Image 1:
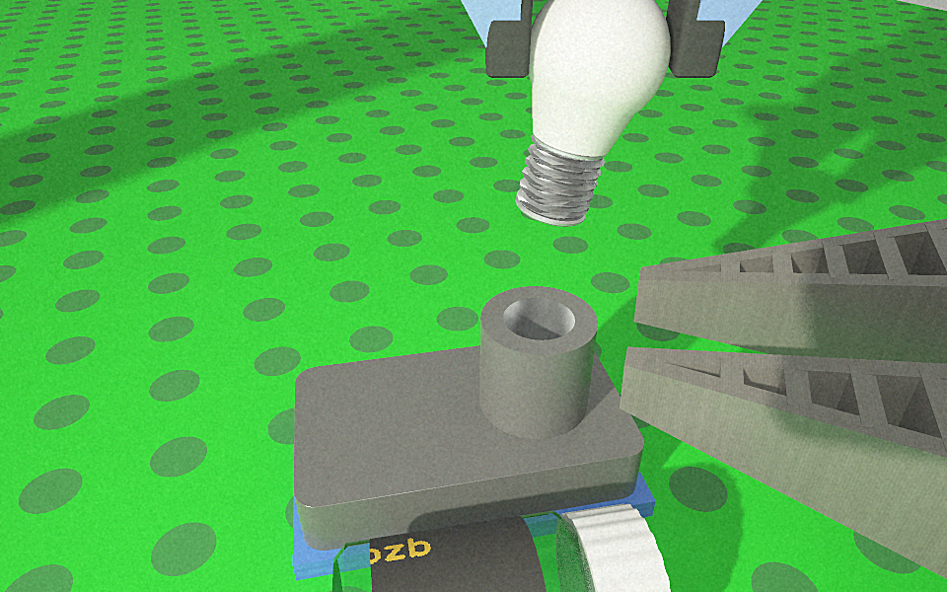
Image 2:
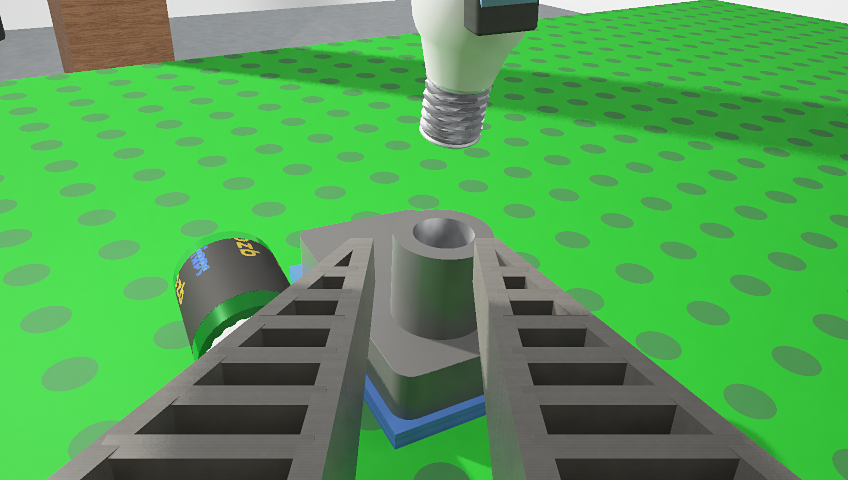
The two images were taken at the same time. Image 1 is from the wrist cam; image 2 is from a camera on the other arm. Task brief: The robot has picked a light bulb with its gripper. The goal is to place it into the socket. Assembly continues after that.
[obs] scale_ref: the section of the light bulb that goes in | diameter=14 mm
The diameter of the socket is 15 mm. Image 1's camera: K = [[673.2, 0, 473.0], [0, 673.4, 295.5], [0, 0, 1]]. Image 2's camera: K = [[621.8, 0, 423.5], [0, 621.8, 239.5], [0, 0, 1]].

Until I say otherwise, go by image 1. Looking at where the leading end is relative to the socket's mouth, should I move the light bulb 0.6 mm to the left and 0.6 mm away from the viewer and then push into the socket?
Not yet. Swing the light bulb's back end 12° to the left and 2° toward the viewer, pivoting on its leading end. Then make that move, and guide it straight in.
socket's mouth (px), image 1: [538, 318]
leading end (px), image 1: [549, 210]
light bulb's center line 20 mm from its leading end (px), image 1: [581, 106]
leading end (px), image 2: [449, 133]
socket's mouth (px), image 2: [443, 232]
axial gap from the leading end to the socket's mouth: 25.5 mm
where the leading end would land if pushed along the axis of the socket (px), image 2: [441, 234]
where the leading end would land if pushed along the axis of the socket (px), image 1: [541, 319]
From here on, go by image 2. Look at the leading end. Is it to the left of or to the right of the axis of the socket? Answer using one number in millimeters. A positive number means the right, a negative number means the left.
-0.4
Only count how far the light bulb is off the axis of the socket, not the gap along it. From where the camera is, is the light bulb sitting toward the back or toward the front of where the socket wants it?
front
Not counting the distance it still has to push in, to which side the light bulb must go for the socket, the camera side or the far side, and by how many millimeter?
To the far side, 0.7 mm.
